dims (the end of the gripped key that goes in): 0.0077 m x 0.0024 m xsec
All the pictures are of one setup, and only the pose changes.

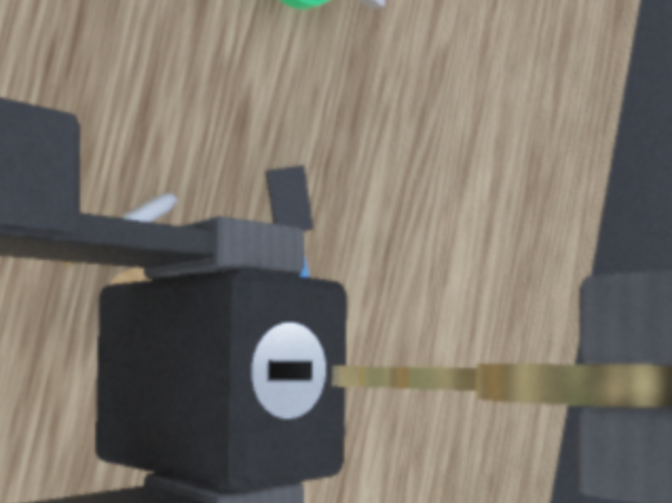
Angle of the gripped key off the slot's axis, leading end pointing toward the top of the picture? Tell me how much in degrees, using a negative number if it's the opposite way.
-1
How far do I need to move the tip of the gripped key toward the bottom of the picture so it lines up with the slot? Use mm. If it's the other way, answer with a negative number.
-0.4
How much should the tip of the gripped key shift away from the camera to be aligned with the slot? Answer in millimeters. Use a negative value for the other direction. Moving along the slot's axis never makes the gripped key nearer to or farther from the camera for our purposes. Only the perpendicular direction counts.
4.3
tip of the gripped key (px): (338, 375)
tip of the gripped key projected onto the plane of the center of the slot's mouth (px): (266, 372)
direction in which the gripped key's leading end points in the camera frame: [-0.81, 0.01, 0.58]
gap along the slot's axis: 14.2 mm

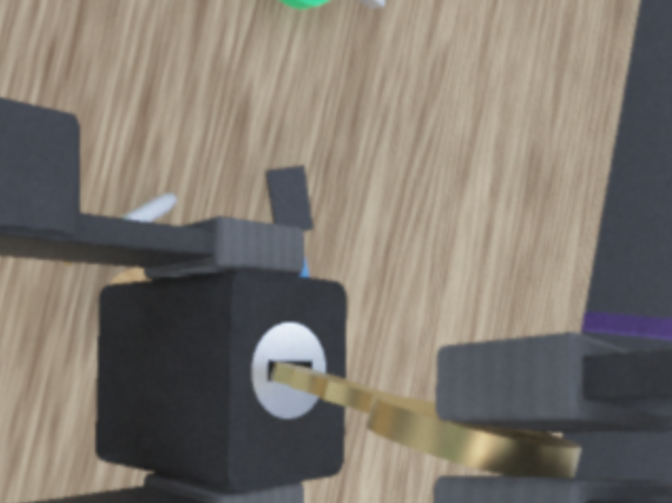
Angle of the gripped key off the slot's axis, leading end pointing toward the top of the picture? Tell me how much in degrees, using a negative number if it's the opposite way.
11
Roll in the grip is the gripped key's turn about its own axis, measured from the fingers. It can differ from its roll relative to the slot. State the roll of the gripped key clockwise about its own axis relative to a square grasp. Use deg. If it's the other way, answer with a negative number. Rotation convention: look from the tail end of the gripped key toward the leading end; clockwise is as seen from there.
0
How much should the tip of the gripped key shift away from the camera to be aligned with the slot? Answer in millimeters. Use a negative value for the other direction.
3.0
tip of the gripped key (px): (278, 370)
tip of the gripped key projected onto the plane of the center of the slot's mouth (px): (274, 370)
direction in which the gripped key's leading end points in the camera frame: [-0.75, -0.19, 0.63]
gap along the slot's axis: 1.0 mm

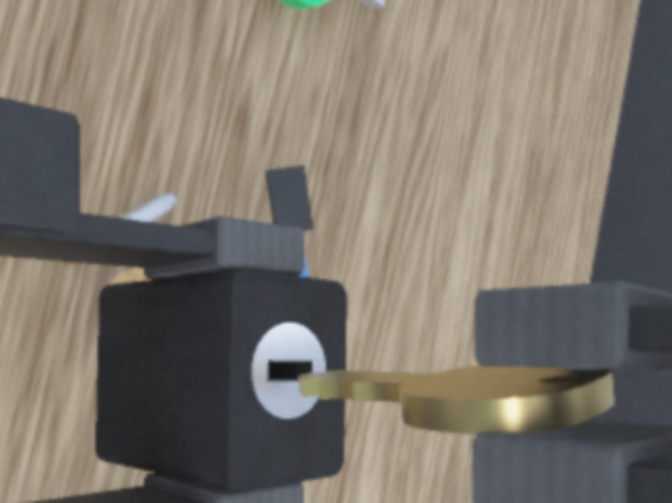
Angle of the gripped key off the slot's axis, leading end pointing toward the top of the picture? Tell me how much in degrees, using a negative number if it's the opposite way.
0
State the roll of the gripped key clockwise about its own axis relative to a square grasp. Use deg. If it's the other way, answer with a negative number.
-10
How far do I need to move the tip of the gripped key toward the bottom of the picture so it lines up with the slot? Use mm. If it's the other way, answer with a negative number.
-1.7
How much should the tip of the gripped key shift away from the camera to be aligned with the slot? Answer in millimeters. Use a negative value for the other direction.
-0.3
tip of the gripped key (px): (304, 383)
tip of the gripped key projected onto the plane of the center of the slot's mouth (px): (291, 382)
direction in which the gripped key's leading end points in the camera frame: [-0.76, 0.00, 0.65]
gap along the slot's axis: 2.9 mm

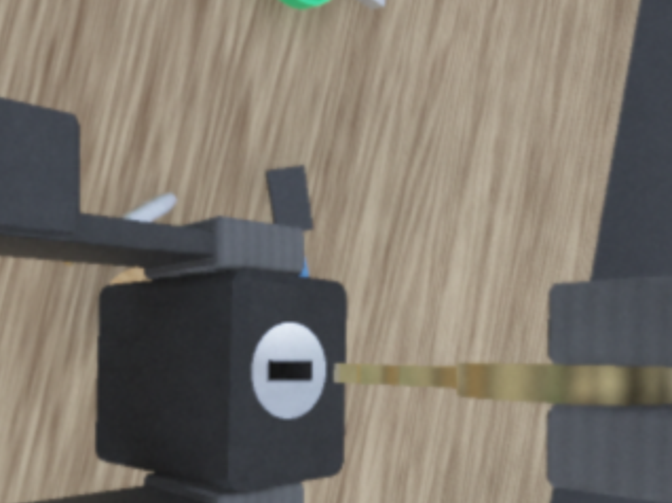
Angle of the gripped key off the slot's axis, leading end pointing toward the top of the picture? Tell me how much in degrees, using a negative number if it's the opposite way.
0
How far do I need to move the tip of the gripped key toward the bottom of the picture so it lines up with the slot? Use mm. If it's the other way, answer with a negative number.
0.0
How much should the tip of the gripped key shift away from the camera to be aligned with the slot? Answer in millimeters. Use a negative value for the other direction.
0.0
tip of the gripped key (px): (340, 372)
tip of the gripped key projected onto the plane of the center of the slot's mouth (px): (290, 370)
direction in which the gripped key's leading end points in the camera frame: [-0.77, 0.00, 0.63]
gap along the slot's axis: 10.2 mm

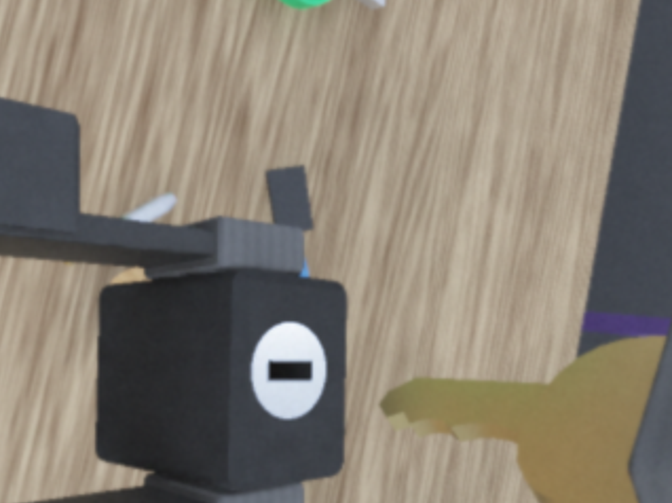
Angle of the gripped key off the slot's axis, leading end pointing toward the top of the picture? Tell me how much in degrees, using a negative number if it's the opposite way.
1
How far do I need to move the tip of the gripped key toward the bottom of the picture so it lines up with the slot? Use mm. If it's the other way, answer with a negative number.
-3.8
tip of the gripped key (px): (388, 404)
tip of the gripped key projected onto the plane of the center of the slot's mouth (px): (289, 396)
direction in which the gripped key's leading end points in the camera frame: [-0.72, 0.00, 0.70]
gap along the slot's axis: 19.0 mm

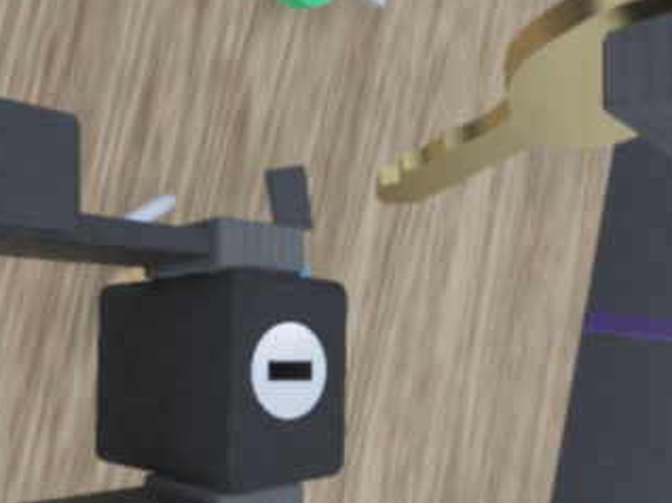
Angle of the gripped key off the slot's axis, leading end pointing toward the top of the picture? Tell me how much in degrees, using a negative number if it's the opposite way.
-14
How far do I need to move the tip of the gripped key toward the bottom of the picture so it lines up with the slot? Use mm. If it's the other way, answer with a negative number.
23.4
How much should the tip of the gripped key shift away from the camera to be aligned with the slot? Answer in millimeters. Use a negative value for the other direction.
-5.0
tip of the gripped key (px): (381, 193)
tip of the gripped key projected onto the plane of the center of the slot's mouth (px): (301, 208)
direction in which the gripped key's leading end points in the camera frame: [-0.75, 0.24, 0.62]
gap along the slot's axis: 15.6 mm

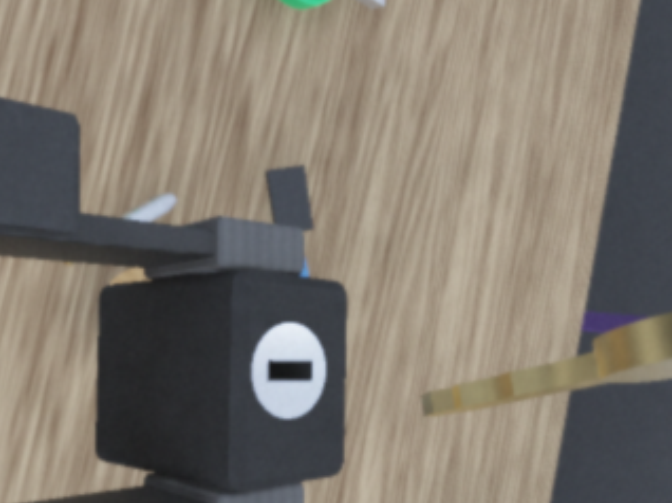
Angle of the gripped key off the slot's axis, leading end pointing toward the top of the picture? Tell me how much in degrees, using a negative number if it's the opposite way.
-13
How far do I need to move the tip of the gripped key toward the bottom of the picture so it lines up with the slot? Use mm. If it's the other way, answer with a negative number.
-3.6
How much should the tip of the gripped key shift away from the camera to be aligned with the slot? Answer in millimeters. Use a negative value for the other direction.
2.7
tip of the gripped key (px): (428, 406)
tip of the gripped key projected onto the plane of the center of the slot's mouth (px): (274, 394)
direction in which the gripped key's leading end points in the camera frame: [-0.76, 0.22, 0.61]
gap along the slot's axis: 27.6 mm

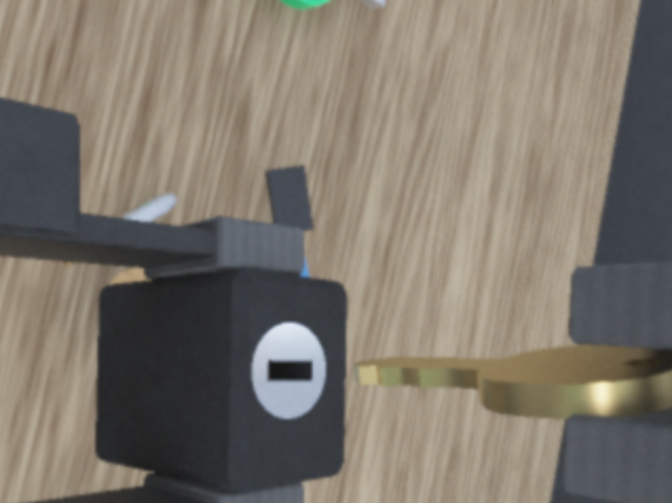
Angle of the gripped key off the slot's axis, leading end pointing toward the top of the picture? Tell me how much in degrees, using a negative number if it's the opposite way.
0
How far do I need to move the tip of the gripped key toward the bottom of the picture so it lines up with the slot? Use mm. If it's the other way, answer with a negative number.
0.4
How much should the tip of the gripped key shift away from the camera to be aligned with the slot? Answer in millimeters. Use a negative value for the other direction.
-3.7
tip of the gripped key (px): (359, 370)
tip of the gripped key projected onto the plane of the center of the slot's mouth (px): (309, 369)
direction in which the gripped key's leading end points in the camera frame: [-0.78, 0.00, 0.62]
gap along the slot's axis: 10.1 mm
